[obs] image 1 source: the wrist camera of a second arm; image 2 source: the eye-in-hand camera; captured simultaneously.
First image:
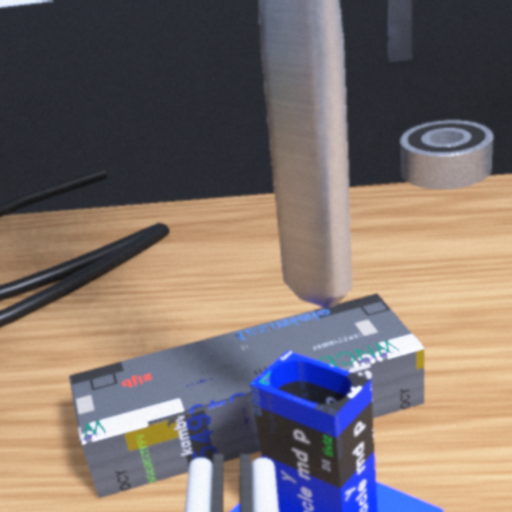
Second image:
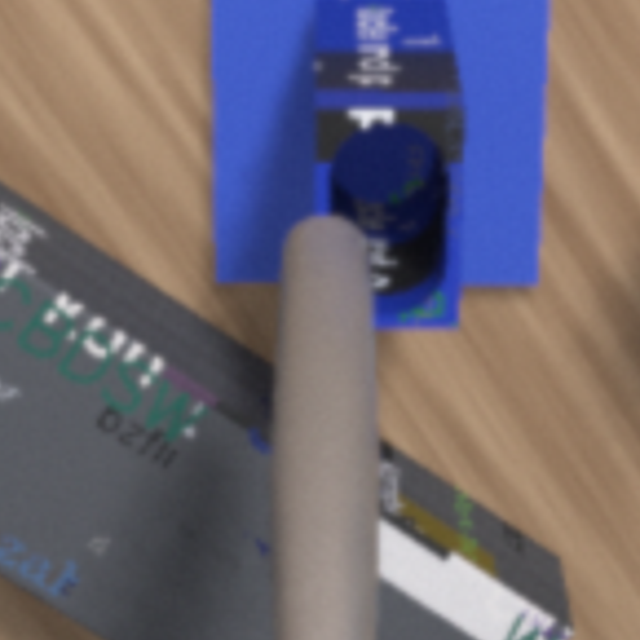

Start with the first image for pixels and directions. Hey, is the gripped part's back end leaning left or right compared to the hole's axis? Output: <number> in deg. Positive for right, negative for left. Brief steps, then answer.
Leading end at (318, 298)
50 mm back along its center line: (302, 57)
If it were straight, that would be at (296, 56)
The difference has a component of 5.9 px right
At about 5.73 px/mm, that's 5.9 / 5.73 = 1.0 mm
Its back end leans asin(1.0 / 50) = 1° that way, so its leading end points left
So: 1
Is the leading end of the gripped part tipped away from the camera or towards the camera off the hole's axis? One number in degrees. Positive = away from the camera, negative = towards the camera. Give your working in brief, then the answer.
If it were straight, the gripped part would be seen about 58° from end-on
It's seen about 57° from end-on
Its back end leans 58 - 57 = 1° towards the camera, so its leading end points away from the camera
So: 1
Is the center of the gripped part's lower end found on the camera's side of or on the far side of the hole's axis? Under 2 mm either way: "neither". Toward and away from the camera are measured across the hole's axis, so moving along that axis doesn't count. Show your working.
The first image: leading end at (318, 298), hole at (309, 381)
The second image: leading end at (326, 286), hole at (388, 220)
Let g be the gap along the axis, d the offset away from the first image's camera, and s the offset to the right in the first image
s ≈ 3.6 mm
In the first image it looks 17.3 mm out along the axis: 0.79 g + 0.61 d - 0.01 s = 17.3
In the second image it looks -6.0 mm across the axis (right is positive): -0.84 d - 0.55 s = -6.0
Solving: g = 18.2 mm, d = 4.8 mm
So: far side
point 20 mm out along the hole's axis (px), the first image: (301, 304)
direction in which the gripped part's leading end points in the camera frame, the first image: [0.11, 0.79, 0.60]
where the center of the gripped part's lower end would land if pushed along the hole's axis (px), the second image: (326, 221)
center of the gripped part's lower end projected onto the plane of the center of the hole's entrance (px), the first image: (324, 366)
